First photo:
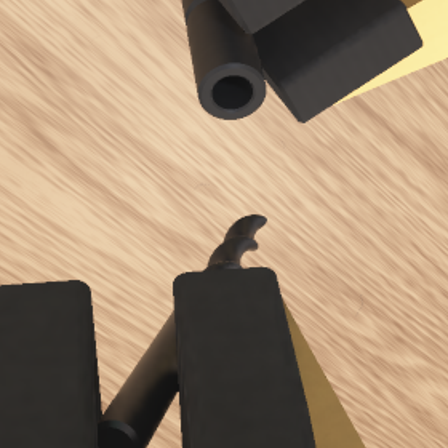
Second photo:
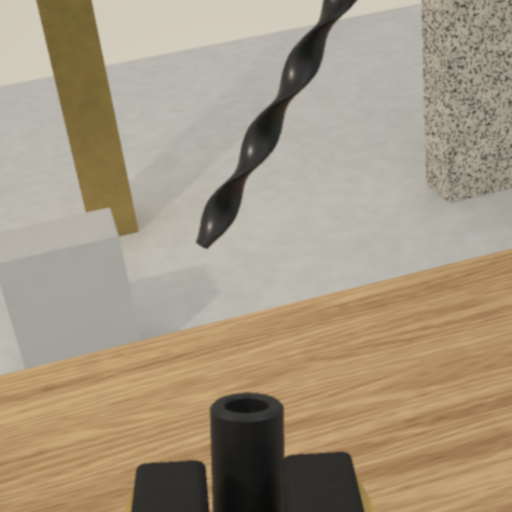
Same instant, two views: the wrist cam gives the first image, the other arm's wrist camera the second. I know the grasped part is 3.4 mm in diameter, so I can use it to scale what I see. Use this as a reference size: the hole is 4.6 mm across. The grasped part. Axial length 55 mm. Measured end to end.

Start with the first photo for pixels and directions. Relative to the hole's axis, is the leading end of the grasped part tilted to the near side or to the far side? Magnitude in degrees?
Far side, 29 degrees

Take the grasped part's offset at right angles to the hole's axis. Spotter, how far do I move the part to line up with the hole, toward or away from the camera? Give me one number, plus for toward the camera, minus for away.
+5 mm

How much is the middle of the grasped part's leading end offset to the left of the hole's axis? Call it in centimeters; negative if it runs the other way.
0.1

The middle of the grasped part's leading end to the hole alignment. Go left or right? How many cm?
Right, 0.1 cm

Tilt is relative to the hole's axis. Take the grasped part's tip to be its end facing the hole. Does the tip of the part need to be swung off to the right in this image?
No.

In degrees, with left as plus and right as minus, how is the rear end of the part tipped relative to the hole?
+12°
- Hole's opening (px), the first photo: [232, 94]
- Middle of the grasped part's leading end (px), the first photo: [252, 224]
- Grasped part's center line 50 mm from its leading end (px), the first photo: [133, 417]
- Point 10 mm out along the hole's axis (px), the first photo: [244, 148]
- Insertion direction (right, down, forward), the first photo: [-0.02, -0.49, 0.87]
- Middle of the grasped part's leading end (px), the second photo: [201, 245]
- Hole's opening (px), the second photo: [246, 404]
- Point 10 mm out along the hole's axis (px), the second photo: [245, 311]
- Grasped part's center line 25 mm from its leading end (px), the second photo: [322, 28]
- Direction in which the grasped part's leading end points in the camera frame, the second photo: [-0.49, 0.87, 0.10]
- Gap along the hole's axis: 1.7 cm
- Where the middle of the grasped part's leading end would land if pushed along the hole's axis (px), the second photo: [206, 397]
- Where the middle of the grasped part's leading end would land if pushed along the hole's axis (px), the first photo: [232, 128]

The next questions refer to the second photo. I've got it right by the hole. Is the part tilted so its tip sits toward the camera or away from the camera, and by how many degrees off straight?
Tip toward the camera, 4°

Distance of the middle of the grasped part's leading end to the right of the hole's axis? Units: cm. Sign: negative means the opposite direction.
-0.4
